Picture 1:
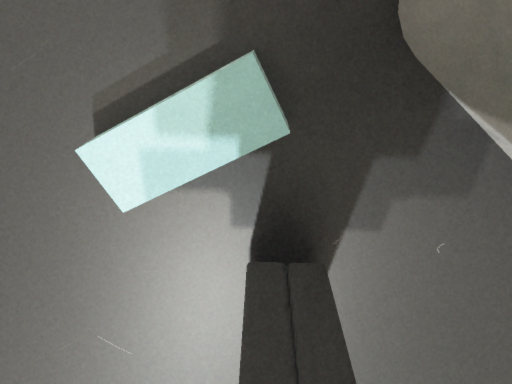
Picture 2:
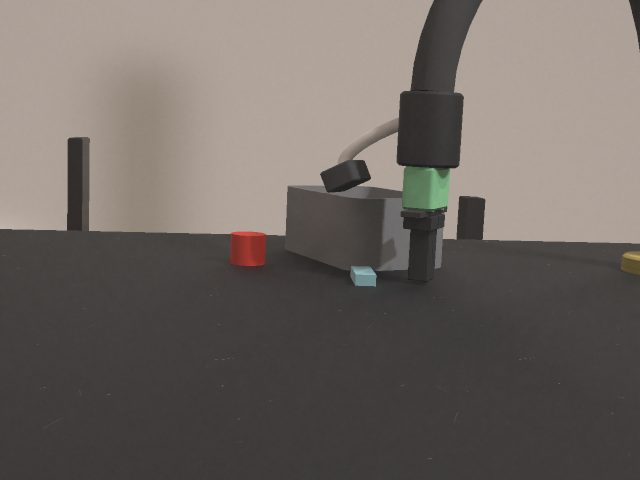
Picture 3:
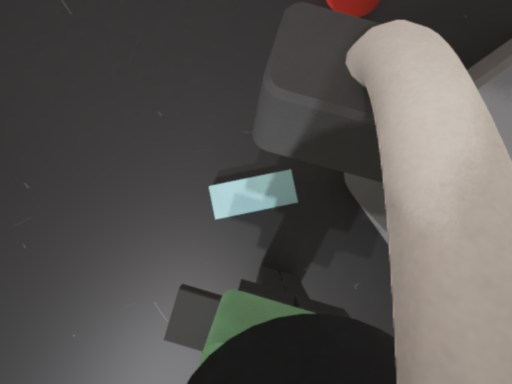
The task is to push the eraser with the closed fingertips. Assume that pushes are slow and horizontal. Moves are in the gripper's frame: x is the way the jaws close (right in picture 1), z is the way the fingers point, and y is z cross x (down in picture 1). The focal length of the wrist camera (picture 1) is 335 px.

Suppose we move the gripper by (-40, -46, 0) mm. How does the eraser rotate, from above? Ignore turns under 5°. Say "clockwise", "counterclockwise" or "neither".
clockwise
